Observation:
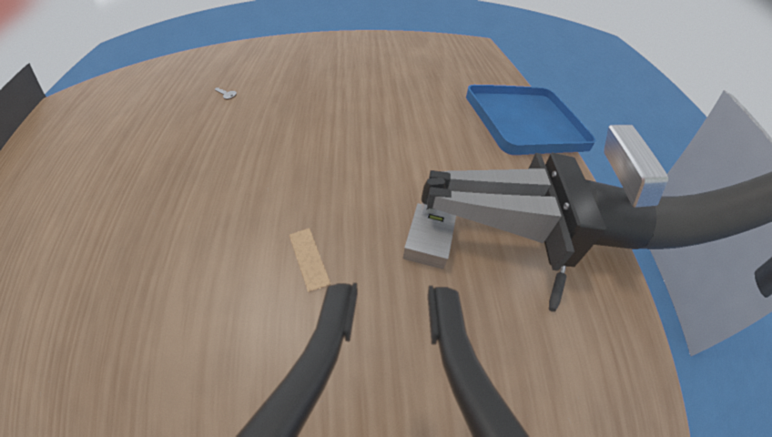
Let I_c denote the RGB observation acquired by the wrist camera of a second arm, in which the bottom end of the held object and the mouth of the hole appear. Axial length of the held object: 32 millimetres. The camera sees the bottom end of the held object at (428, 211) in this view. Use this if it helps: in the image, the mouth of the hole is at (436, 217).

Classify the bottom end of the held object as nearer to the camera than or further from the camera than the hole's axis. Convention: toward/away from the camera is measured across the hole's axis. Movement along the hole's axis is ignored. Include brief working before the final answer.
Leading end at (428, 211), hole at (436, 217)
Gap along the axis ≈ 0.4 mm
Pushed straight in, it lands at (428, 211)
Its miss has a component of 4.2 px further from the camera
Scale that way ≈ 1.02 px/mm
Offset = 4.2 / 1.02 = 4.1 mm
Answer: Further

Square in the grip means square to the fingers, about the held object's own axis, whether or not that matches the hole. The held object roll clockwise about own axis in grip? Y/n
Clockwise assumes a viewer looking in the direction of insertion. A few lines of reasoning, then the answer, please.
Across its leading end, its midline runs from (421, 212) to (436, 210)
Square in the fingers, that would run from (421, 210) to (436, 212)
So it's rolled about 17° anticlockwise
Answer: No

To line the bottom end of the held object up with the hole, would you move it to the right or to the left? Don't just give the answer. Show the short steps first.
Leading end at (428, 211), hole at (436, 217)
Gap along the axis ≈ 0.4 mm
Pushed straight in, it lands at (428, 211)
Its miss has a component of 8.7 px to the left
Scale that way ≈ 1.31 px/mm
Offset = 8.7 / 1.31 = 6.6 mm
Answer: Right

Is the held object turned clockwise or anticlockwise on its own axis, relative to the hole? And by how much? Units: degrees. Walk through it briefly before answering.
Across its leading end, its midline runs from (421, 212) to (436, 210)
Matched to the hole, that would run from (421, 209) to (436, 213)
So it's rolled about 27° anticlockwise
Answer: 27° anticlockwise

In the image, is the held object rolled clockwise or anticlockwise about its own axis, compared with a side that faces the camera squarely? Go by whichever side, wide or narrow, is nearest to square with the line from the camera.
Anticlockwise

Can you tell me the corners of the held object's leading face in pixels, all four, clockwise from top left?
(420, 209), (435, 208), (436, 212), (422, 214)

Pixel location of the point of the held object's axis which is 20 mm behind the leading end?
(433, 192)

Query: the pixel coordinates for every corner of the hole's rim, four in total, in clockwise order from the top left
(428, 213), (444, 217), (443, 222), (427, 218)

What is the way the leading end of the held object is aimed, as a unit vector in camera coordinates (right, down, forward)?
[-0.07, 0.65, 0.76]

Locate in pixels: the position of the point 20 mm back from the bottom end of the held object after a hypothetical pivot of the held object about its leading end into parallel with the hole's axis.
(432, 194)
